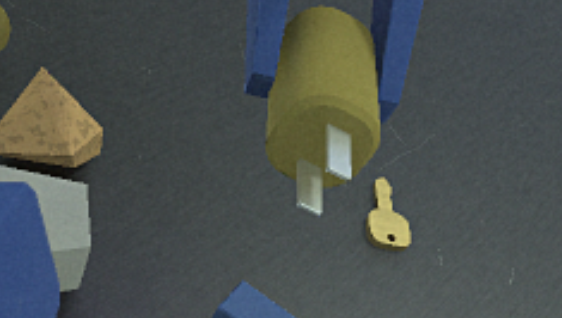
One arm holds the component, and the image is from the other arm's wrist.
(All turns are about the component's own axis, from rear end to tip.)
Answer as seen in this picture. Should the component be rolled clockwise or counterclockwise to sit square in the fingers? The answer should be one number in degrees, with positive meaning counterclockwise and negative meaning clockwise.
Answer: 18.2

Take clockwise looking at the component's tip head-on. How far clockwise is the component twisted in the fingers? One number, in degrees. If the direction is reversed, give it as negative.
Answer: 18.2

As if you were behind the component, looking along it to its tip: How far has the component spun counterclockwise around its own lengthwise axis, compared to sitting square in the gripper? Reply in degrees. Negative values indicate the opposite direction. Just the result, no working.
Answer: 18.2

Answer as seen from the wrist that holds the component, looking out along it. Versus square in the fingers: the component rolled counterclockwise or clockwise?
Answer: counterclockwise
